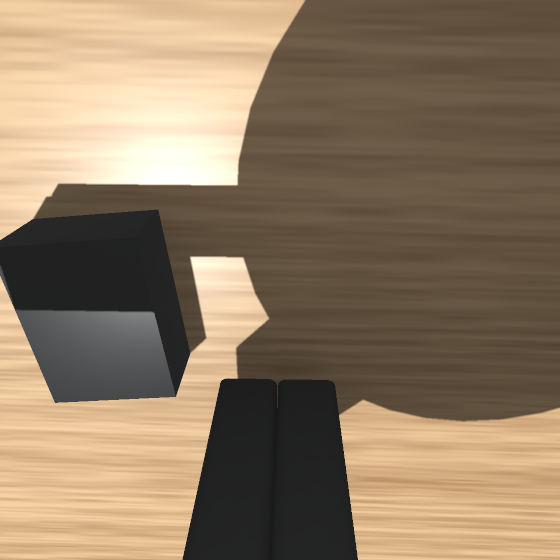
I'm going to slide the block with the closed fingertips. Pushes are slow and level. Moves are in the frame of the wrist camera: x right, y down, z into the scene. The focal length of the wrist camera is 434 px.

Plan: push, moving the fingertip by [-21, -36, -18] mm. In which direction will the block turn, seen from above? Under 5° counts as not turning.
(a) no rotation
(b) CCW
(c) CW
b

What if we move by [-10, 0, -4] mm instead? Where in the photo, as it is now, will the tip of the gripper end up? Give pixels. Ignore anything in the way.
[216, 423]

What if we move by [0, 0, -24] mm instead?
[276, 476]

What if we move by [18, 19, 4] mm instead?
[370, 508]
